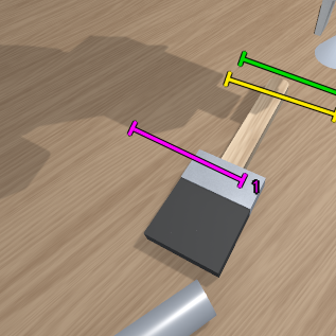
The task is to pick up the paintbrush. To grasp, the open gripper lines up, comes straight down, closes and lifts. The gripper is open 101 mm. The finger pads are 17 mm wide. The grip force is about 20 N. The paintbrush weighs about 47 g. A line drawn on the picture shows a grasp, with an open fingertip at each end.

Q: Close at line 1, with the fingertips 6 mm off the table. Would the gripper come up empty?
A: Yes.
